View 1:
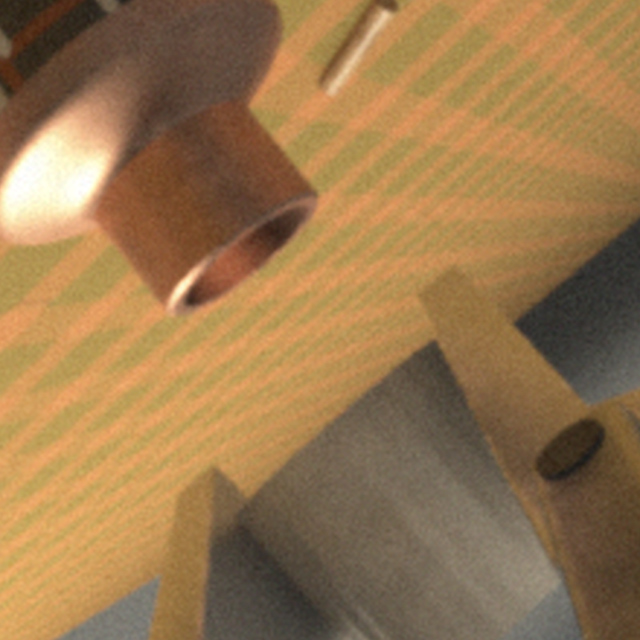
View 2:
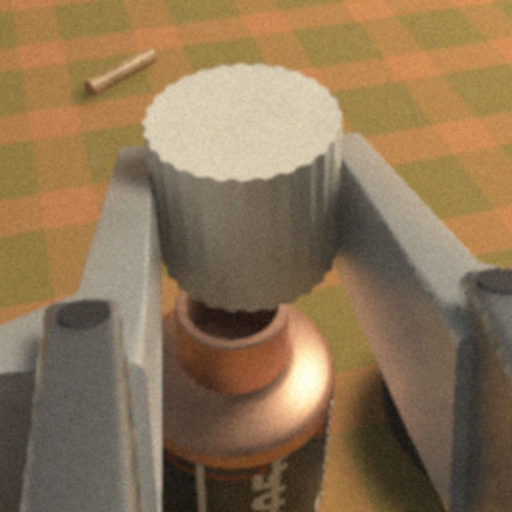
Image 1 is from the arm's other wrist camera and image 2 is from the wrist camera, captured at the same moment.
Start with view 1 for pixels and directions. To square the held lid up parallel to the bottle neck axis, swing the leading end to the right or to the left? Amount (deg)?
right, 2.4 degrees

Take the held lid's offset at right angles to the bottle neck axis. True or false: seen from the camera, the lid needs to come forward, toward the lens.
False

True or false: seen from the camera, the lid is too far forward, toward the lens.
True

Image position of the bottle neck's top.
[246, 257]

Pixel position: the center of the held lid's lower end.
[340, 425]

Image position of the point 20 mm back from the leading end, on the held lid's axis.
[473, 577]

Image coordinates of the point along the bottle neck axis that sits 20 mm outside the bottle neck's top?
[366, 405]

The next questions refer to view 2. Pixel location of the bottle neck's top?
[232, 303]

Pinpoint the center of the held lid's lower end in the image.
[249, 245]

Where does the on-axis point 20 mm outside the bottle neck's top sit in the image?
[230, 219]

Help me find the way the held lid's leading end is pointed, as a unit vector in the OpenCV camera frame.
[0.03, 0.77, 0.64]

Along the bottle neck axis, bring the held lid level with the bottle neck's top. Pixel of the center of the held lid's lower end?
[249, 330]

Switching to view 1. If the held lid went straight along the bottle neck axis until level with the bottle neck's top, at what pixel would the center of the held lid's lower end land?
[213, 267]

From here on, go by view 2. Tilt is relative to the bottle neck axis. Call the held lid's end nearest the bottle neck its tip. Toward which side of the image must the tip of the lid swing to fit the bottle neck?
Left

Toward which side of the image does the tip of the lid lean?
Right
